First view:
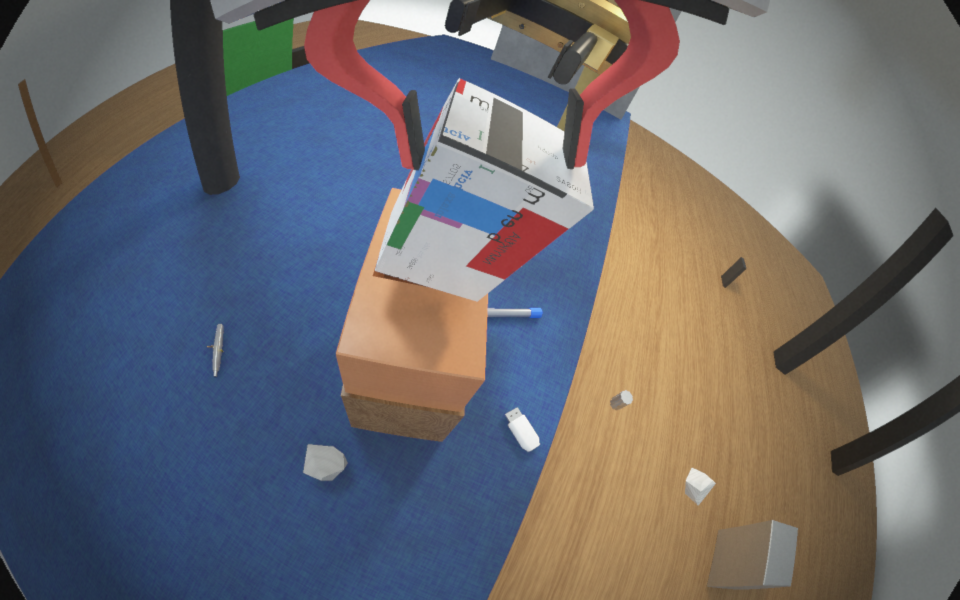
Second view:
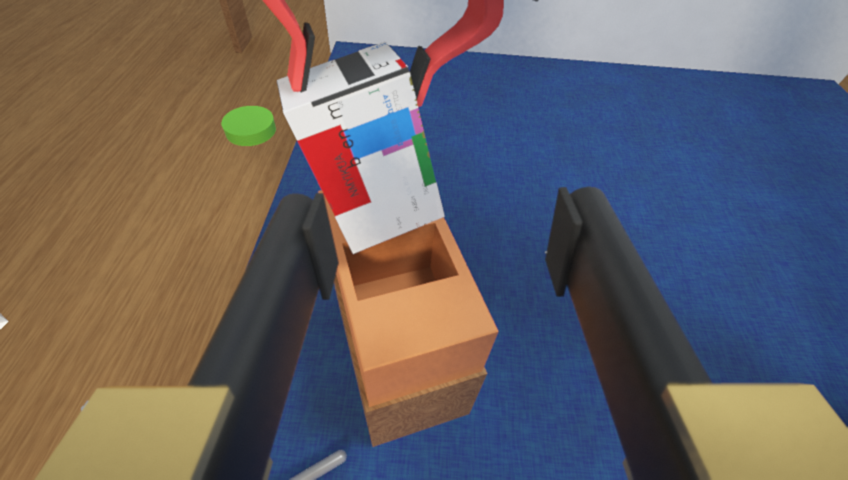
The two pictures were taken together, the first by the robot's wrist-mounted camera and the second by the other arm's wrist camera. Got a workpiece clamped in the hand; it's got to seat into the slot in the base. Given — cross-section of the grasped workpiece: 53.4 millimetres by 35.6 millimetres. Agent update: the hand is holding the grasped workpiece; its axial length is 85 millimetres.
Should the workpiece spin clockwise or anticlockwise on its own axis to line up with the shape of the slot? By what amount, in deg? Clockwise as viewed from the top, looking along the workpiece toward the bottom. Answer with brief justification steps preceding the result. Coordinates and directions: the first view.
Across its bottom, its midline runs from [383, 240] to [480, 271]
Matched to the slot, that would run from [383, 238] to [479, 272]
So it's rolled about 1° anticlockwise
Final answer: clockwise, 1 deg
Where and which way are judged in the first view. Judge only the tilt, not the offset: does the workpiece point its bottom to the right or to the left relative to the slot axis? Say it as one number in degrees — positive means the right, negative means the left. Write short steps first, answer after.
Bottom at [433, 256]
50 mm back along its center line: [477, 197]
If it were straight, that would be at [454, 175]
The difference has a component of 27.5 px to the right
At about 2.5 px/mm, that's 27.5 / 2.5 = 11.0 mm
Its top leans asin(11.0 / 50) = 13° that way, so its bottom points to the left
Final answer: -13
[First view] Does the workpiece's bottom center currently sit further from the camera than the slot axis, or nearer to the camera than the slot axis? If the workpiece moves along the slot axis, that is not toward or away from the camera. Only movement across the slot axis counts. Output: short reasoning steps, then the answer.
The first view: bottom at [433, 256], slot at [430, 258]
The second view: bottom at [390, 216], slot at [399, 258]
Let g be the gap along the axis, d the offset away from the first view's camera, and s the offset to the right in the first view
s ≈ 1.0 mm
In the first view it looks 1.6 mm out along the axis: 0.67 g + 0.74 d = 1.6
In the second view it looks 24.5 mm out along the axis: 0.59 g - 0.78 d - 0.2 s = 24.5
Solving: g = 20.4 mm, d = -16.3 mm
Final answer: nearer
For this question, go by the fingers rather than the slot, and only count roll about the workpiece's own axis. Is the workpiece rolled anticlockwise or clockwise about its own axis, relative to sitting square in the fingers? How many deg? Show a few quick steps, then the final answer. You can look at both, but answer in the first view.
Across its bottom, its midline runs from [383, 240] to [480, 271]
Square in the fingers, that would run from [382, 243] to [480, 268]
So it's rolled about 5° clockwise
Final answer: clockwise, 5 deg
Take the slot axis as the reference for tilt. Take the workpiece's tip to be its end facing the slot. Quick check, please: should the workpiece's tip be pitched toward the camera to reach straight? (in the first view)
Yes
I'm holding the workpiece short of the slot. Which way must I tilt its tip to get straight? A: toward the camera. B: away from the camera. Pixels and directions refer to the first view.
A
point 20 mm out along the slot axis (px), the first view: [436, 234]
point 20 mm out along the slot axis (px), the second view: [399, 237]
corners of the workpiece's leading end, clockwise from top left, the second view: [341, 215], [423, 182], [444, 216], [353, 253]
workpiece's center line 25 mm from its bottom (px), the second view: [378, 181]
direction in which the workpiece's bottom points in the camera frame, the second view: [0.21, 0.68, 0.70]
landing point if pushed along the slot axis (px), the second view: [391, 238]
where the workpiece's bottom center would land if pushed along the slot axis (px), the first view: [427, 280]
